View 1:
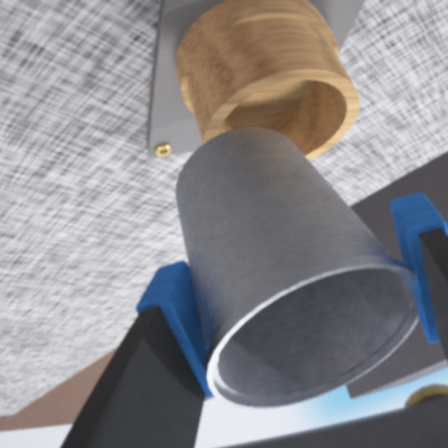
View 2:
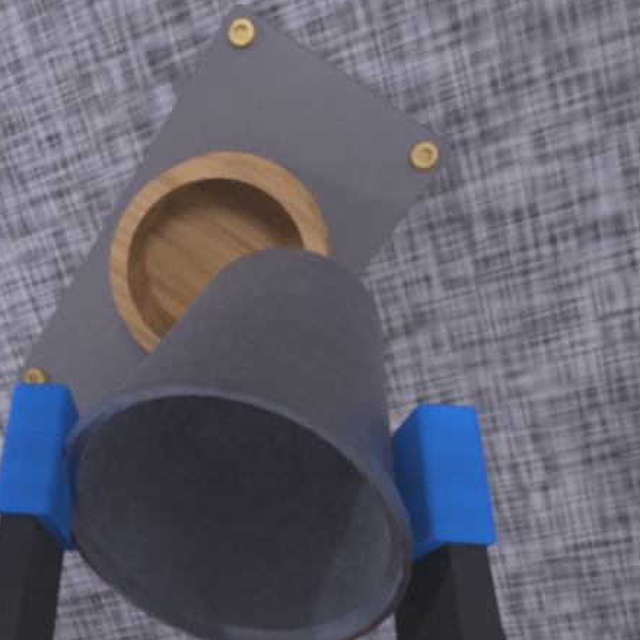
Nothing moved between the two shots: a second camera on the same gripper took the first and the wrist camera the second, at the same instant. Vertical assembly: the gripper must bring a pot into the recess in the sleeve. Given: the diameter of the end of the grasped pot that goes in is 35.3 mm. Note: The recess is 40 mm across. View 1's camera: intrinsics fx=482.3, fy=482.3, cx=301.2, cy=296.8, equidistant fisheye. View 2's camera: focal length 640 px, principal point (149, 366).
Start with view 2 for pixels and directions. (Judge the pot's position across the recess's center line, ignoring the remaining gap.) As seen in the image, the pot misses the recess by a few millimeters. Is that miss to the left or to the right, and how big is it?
To the right, 15.8 mm
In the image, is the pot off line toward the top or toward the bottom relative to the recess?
Toward the bottom
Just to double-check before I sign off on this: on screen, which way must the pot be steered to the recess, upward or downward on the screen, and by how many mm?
Upward, 8.9 mm
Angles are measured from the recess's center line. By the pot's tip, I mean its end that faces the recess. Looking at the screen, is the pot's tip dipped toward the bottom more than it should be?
No
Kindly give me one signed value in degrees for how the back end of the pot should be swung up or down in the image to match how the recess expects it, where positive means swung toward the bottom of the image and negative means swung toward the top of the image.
-17°
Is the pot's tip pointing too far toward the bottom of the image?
No
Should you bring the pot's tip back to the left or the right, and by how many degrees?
The left, 8°
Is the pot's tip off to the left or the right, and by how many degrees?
The right, 8°
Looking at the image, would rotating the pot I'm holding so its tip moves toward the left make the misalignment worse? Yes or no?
No
